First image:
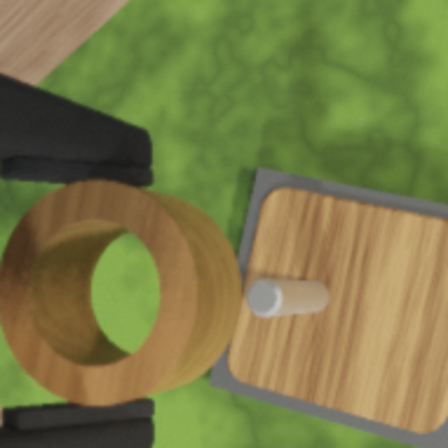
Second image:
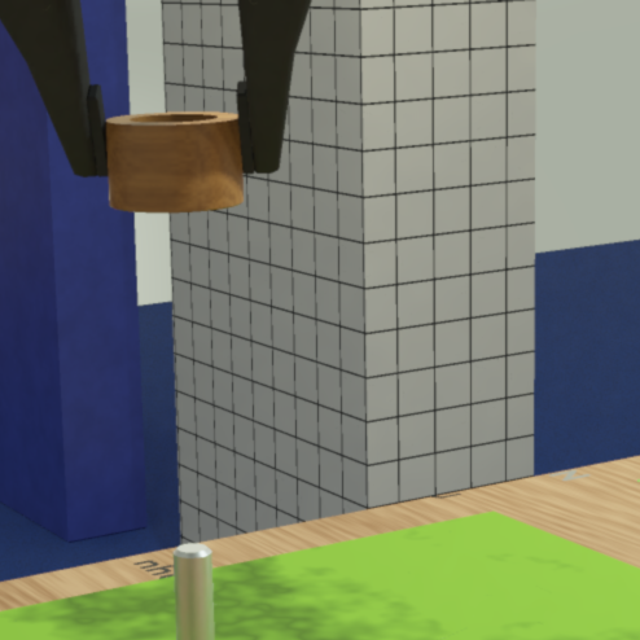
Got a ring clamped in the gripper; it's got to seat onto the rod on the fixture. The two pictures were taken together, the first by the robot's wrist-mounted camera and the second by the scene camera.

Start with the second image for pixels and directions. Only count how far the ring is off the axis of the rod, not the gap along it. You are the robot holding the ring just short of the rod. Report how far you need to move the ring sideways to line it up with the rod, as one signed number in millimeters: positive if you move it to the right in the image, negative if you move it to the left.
+0.7 mm
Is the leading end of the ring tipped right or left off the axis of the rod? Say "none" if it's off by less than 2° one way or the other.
none
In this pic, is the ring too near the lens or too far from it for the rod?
Too far
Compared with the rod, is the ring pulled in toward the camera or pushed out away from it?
Pushed out
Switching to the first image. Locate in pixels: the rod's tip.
[262, 297]
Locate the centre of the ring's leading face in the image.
[148, 292]
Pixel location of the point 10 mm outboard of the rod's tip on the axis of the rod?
[248, 298]
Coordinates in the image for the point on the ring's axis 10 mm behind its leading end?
[118, 292]
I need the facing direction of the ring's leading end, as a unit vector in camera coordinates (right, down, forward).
[0.37, -0.02, 0.93]
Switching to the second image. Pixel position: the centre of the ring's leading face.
[176, 203]
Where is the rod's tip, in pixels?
[192, 547]
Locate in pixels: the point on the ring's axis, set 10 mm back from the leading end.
[174, 155]
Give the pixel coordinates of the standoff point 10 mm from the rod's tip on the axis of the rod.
[190, 502]
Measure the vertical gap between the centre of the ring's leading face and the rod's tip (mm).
72.5
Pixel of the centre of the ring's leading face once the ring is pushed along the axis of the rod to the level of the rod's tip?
[188, 541]
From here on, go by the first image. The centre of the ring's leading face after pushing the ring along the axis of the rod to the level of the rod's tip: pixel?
[283, 291]
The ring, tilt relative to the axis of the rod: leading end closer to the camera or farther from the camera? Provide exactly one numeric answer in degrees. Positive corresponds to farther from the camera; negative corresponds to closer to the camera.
0.0
